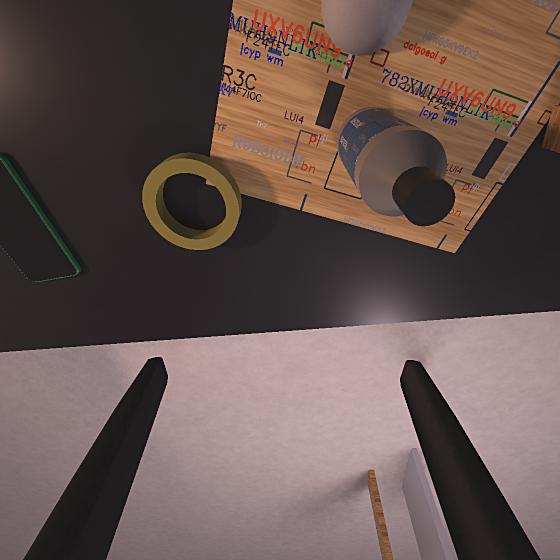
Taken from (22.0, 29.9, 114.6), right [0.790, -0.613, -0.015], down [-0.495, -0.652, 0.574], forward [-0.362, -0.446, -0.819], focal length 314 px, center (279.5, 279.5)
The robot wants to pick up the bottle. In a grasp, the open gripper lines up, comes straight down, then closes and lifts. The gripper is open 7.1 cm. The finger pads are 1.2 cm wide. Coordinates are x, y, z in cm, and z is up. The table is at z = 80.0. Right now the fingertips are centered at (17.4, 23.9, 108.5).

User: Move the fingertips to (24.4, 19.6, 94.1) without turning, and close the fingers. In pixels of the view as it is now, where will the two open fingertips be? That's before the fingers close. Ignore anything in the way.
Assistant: (355, 183) and (464, 183)

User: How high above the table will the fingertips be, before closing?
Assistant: 14.1 cm

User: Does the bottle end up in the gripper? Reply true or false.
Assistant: true

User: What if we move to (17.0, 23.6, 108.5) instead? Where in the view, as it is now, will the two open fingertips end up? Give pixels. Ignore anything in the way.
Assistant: (165, 377) and (395, 380)

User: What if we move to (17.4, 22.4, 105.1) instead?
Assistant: (220, 320) and (393, 321)
